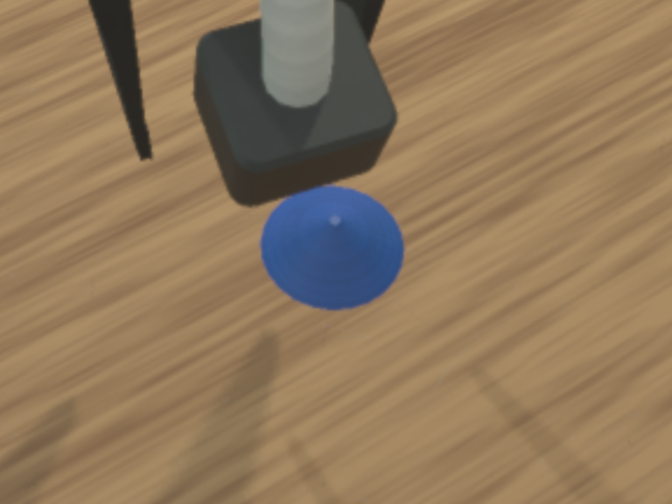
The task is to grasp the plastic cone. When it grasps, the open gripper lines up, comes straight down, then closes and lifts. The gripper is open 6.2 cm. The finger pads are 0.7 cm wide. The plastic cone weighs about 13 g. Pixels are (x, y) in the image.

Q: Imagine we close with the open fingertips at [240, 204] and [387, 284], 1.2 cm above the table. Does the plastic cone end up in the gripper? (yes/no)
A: no
